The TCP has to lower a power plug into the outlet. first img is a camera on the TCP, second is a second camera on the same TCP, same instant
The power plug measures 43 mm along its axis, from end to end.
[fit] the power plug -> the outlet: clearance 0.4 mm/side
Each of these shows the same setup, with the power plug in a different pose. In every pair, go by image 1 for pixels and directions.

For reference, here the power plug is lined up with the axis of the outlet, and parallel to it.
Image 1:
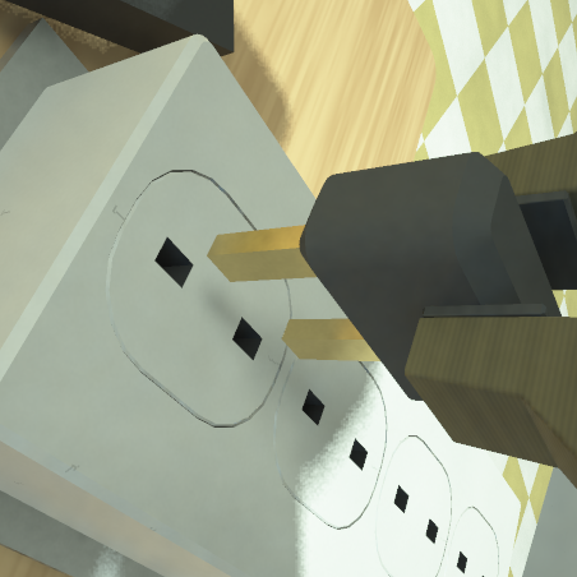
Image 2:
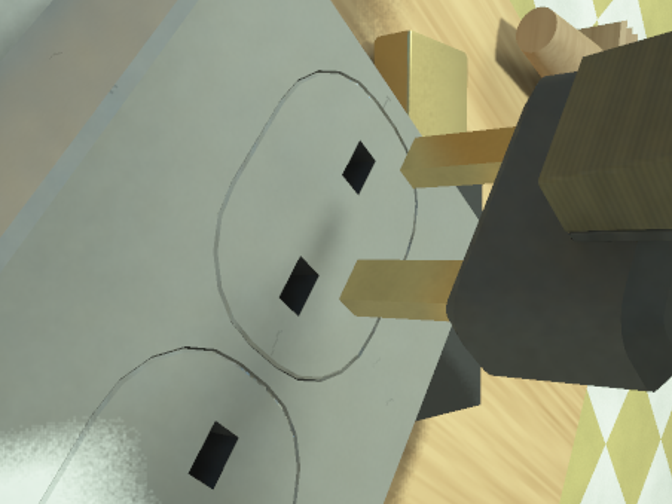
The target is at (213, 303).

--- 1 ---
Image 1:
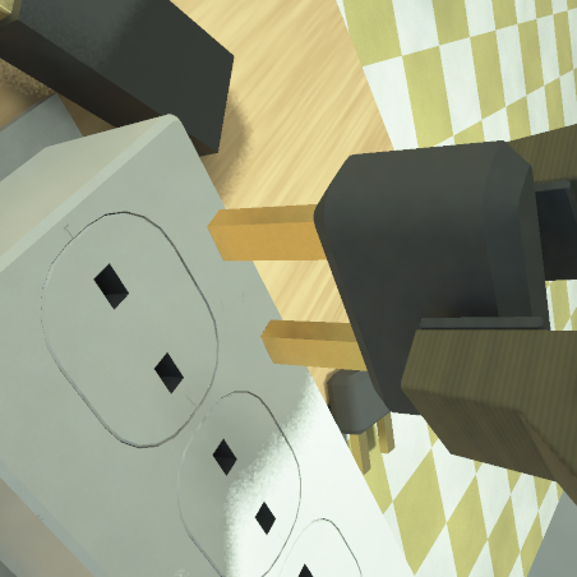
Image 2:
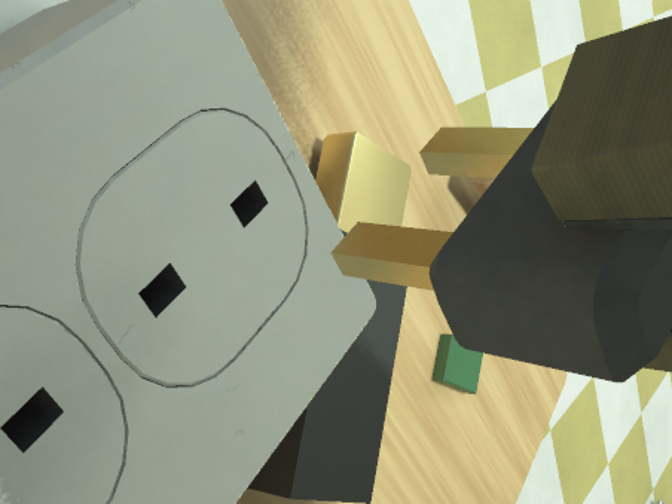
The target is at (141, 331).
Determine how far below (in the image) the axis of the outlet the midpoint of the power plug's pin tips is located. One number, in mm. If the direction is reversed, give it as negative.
-6

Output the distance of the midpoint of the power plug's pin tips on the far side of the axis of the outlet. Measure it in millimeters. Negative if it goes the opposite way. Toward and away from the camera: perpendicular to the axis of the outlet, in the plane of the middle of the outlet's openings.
-7

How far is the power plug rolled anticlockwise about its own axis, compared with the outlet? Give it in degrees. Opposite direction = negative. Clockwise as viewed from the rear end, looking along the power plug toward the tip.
+3.0

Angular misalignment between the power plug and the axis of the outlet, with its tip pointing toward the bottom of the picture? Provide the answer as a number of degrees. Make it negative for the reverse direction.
-2.7

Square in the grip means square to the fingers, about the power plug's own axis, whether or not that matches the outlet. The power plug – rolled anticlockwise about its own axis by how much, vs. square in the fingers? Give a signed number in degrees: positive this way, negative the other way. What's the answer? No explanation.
-12.0

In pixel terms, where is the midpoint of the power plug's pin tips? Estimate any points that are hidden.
(245, 291)

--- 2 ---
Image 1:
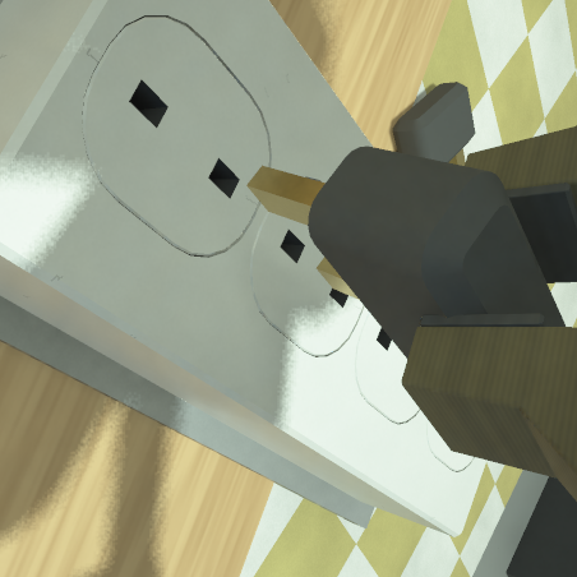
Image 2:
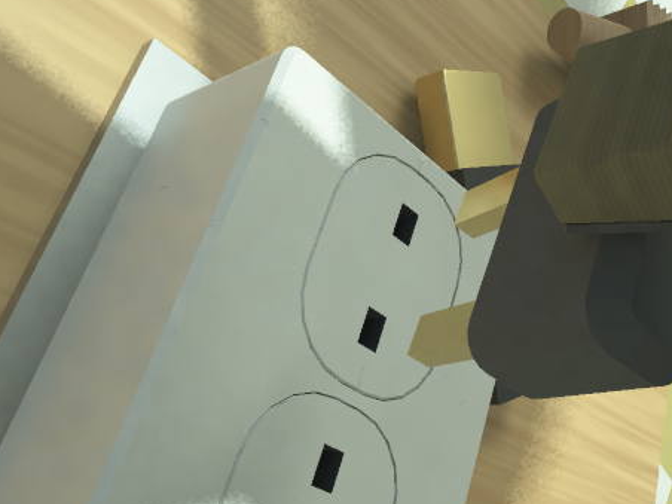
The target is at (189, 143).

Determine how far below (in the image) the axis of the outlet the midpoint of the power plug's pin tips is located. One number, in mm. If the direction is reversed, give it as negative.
+15

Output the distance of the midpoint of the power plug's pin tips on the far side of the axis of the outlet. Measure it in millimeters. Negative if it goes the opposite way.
0

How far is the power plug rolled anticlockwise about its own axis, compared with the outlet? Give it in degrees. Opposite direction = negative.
-4.4

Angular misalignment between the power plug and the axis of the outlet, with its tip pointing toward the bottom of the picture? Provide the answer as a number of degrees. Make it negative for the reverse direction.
-10.3

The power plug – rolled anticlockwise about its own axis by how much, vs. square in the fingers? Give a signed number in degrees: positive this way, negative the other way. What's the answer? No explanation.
+3.6

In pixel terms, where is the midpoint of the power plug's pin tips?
(298, 231)

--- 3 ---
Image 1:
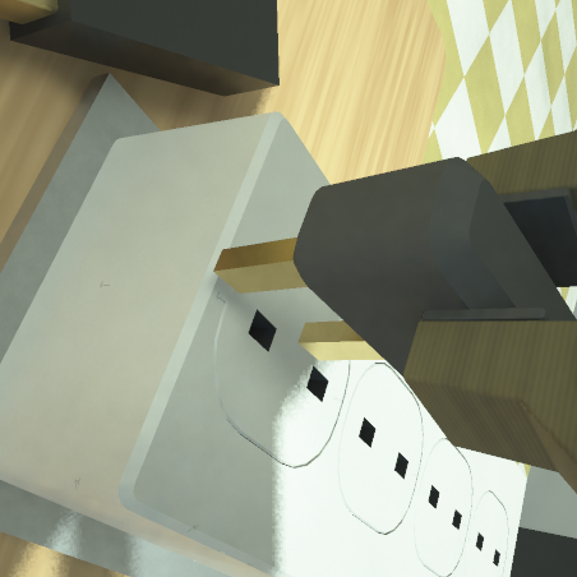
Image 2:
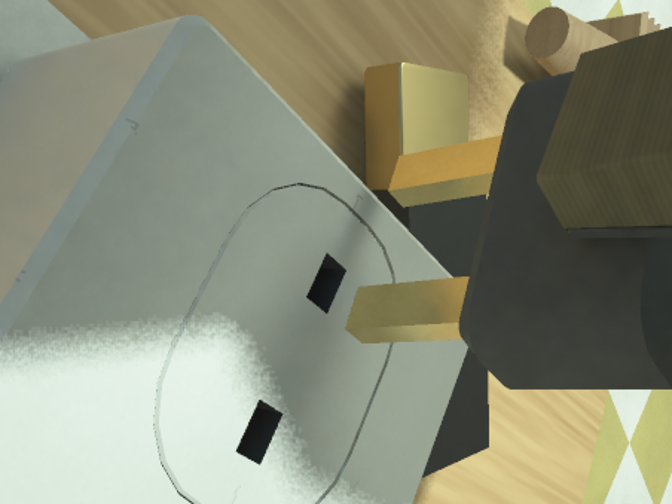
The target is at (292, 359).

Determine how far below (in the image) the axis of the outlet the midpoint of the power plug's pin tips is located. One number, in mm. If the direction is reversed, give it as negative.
-9

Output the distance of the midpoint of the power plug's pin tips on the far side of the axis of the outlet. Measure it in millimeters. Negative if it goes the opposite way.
-16

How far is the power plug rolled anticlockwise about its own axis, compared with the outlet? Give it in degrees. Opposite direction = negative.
-0.9

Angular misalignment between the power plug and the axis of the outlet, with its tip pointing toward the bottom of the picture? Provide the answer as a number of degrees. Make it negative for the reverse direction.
+3.9

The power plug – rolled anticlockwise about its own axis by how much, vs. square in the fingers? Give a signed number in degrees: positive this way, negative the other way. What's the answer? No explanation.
+3.8

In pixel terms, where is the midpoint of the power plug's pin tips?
(271, 309)

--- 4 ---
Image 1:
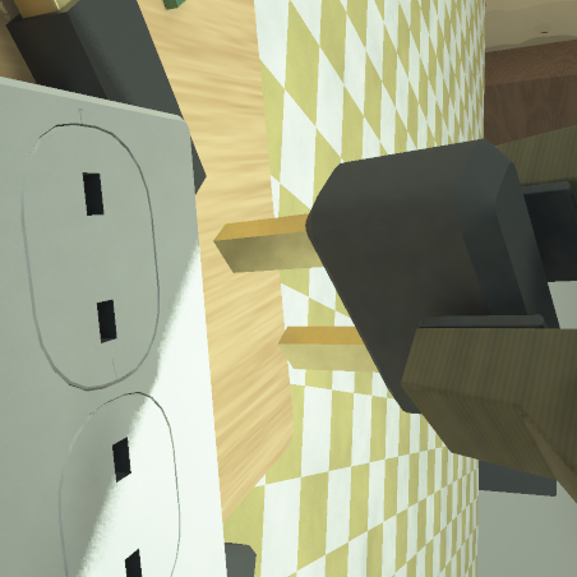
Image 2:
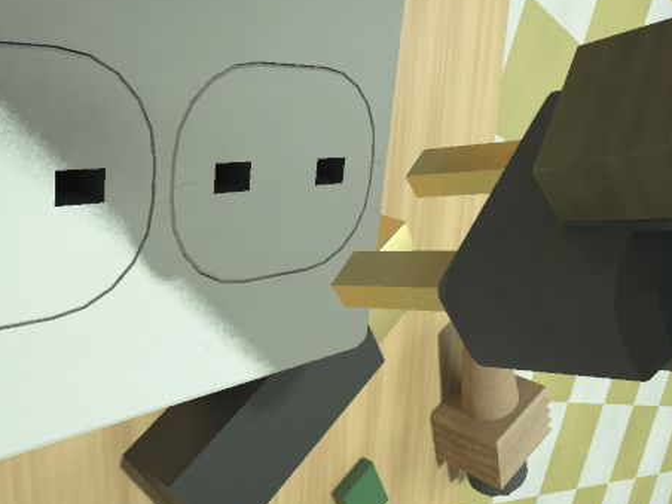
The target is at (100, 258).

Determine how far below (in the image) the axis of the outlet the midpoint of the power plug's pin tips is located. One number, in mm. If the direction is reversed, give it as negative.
+8

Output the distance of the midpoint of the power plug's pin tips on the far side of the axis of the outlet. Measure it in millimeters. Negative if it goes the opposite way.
+2

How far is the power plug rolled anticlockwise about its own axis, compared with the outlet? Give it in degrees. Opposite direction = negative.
+35.8

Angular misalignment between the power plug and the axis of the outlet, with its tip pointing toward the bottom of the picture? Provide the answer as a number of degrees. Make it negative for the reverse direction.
+1.3

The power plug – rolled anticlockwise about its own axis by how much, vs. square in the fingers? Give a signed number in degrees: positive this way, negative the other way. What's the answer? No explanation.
-10.2

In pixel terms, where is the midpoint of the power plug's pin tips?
(259, 301)

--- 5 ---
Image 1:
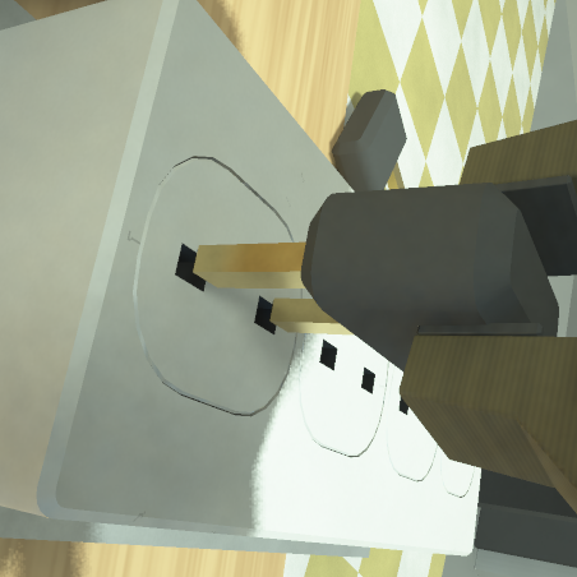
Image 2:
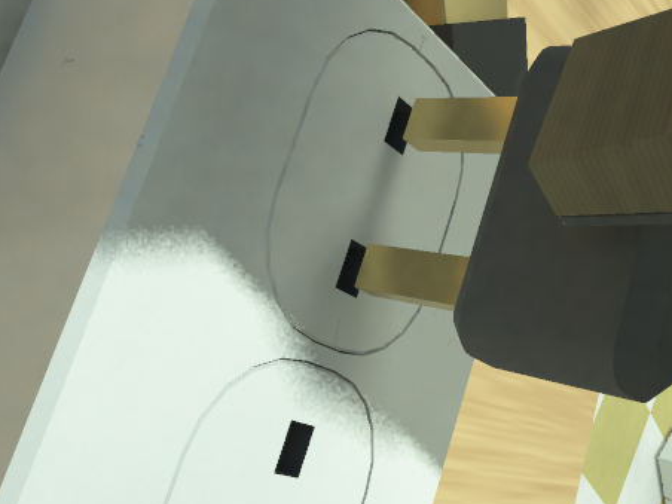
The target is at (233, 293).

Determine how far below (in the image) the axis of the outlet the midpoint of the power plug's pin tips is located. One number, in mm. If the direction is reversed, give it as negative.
0

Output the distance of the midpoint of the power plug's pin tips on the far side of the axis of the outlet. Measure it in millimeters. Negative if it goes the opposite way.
0

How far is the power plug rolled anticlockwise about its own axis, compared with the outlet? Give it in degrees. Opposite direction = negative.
0.0

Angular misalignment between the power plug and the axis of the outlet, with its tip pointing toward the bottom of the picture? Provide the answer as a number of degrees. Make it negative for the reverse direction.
-0.2

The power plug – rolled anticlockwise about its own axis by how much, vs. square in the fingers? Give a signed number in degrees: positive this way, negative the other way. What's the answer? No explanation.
+16.5

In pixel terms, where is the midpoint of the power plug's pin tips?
(245, 293)
